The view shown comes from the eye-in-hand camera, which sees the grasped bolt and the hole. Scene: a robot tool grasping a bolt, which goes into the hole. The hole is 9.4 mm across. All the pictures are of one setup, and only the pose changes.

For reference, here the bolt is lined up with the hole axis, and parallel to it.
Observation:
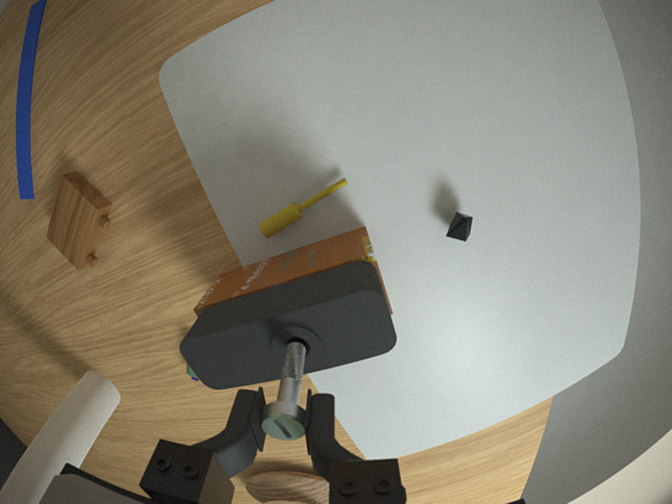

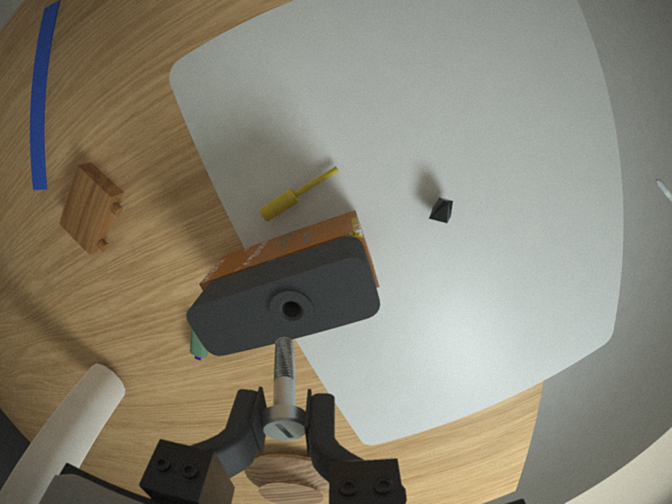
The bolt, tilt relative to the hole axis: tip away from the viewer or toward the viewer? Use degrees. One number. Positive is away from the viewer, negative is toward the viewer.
-4
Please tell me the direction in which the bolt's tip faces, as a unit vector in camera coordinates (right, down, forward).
[-0.12, -0.45, 0.88]

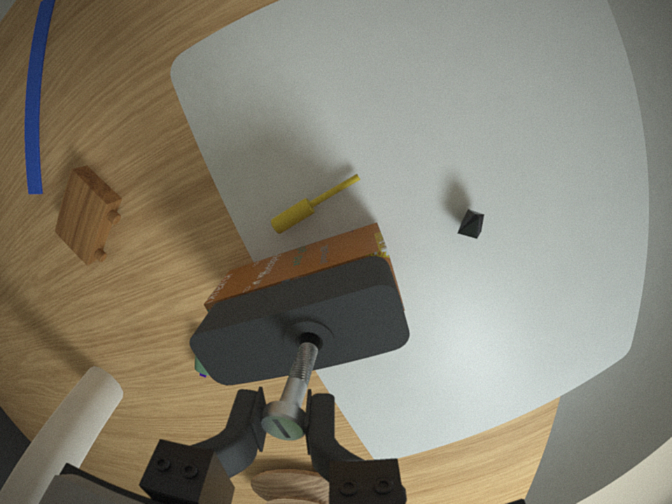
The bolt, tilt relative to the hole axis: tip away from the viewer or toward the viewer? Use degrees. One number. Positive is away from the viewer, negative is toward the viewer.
-1
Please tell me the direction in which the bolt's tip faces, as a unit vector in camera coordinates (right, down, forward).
[0.14, -0.36, 0.92]

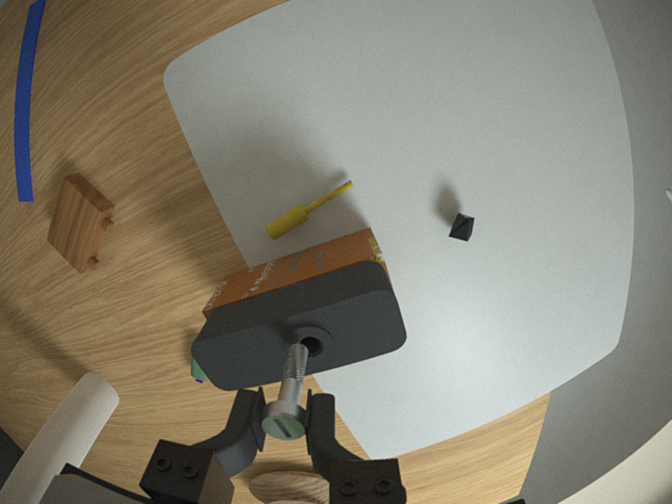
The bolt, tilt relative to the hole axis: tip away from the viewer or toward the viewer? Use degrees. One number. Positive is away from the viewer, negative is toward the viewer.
+1
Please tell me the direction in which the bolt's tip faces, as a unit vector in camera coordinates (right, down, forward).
[0.02, -0.34, 0.94]

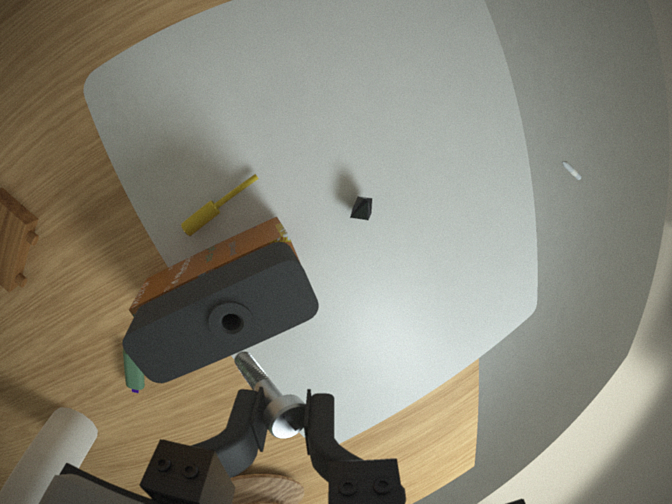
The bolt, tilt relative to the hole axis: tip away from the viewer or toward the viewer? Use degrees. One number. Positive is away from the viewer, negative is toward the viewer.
+4
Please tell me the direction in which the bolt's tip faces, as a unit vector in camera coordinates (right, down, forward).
[-0.60, -0.23, 0.77]

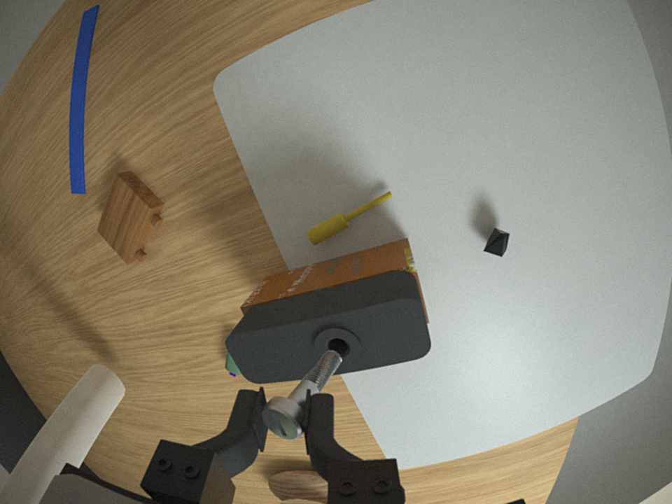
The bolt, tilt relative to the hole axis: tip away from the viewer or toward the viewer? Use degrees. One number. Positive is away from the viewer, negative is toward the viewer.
0
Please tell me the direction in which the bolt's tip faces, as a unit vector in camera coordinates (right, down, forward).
[0.40, -0.26, 0.88]

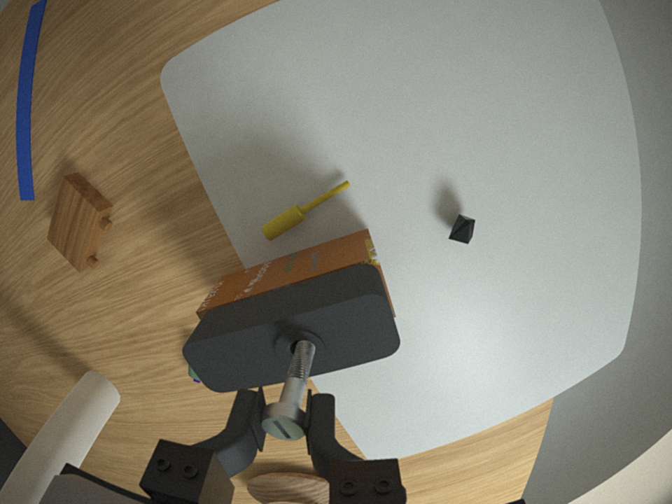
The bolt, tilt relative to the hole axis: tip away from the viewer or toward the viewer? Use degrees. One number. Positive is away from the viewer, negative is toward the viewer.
-4
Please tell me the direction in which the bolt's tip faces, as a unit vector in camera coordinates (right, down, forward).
[0.11, -0.40, 0.91]

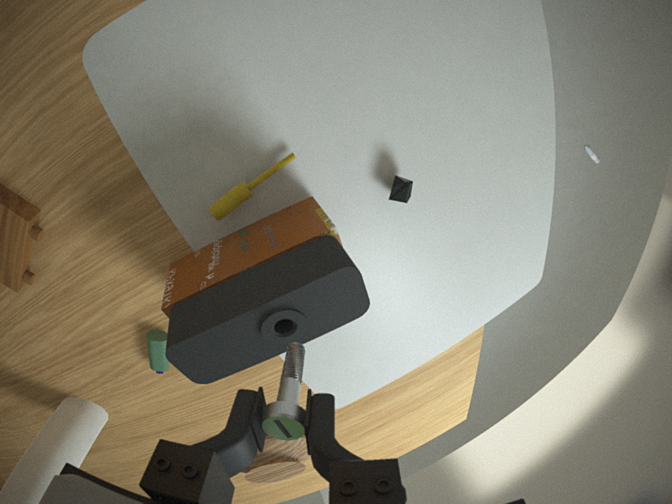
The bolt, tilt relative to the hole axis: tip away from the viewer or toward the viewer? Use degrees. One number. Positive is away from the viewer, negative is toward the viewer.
+13
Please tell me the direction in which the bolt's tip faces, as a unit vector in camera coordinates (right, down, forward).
[0.00, -0.36, 0.93]
